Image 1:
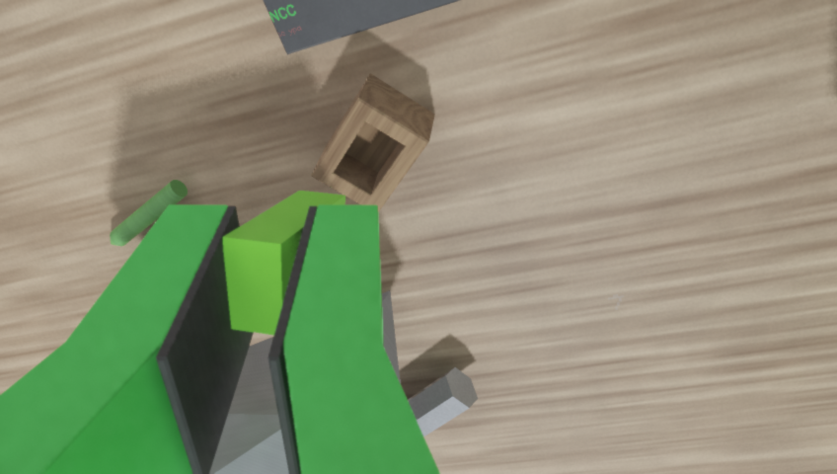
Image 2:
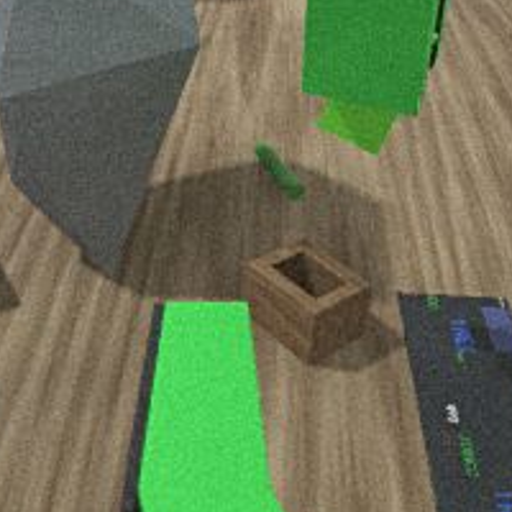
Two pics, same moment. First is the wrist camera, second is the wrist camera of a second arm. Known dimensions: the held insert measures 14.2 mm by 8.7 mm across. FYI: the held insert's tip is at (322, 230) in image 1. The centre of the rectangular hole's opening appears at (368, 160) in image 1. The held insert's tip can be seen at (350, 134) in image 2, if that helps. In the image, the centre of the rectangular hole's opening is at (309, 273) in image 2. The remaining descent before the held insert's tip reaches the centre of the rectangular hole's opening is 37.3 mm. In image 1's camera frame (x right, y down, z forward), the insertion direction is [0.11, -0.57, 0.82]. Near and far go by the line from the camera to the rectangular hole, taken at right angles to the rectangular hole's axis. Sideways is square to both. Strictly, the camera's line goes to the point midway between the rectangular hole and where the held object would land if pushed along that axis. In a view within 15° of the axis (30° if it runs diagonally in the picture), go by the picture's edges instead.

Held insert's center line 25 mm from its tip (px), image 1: (261, 281)
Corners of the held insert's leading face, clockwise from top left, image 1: (299, 190), (345, 195), (344, 269), (300, 263)
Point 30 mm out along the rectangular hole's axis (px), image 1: (341, 231)
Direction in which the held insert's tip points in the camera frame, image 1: [0.22, -0.31, 0.93]
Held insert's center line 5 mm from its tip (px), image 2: (360, 115)
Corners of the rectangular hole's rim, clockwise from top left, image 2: (270, 264), (303, 250), (348, 282), (315, 298)
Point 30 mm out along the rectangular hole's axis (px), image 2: (321, 162)
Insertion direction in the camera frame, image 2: [-0.05, 0.76, 0.65]
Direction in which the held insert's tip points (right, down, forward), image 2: [-0.35, 0.72, 0.60]
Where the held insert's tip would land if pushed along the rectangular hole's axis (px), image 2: (332, 274)
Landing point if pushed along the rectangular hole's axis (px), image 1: (359, 139)
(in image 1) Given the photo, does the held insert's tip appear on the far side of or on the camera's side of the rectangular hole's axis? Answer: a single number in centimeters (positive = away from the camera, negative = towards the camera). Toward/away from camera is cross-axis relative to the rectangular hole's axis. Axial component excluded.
-0.42
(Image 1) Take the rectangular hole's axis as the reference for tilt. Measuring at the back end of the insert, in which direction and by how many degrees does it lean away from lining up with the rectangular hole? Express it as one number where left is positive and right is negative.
+12°
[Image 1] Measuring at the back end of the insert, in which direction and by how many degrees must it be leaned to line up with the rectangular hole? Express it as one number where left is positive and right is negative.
-12°
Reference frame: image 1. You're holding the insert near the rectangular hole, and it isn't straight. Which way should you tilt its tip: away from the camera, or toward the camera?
toward
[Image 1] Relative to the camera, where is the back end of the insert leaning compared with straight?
Toward the camera
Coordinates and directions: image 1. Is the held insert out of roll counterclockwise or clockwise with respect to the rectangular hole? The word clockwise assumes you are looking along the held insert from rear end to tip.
Counterclockwise
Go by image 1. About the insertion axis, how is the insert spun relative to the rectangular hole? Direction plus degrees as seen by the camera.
CCW 32°
